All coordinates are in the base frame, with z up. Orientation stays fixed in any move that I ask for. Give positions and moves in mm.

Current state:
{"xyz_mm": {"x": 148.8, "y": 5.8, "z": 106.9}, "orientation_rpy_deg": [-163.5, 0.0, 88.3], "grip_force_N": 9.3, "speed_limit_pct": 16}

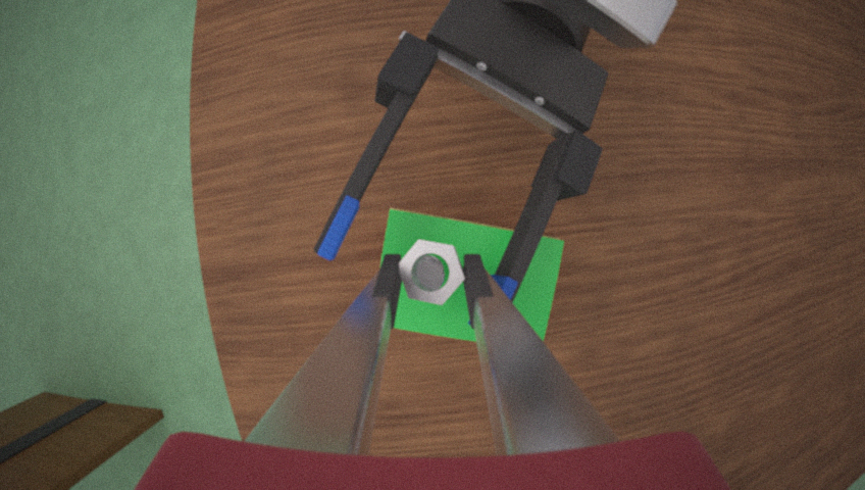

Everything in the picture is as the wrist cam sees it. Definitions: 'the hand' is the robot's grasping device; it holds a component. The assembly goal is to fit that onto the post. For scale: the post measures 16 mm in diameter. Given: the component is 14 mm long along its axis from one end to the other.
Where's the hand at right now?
{"x": 148.8, "y": 5.8, "z": 106.9}
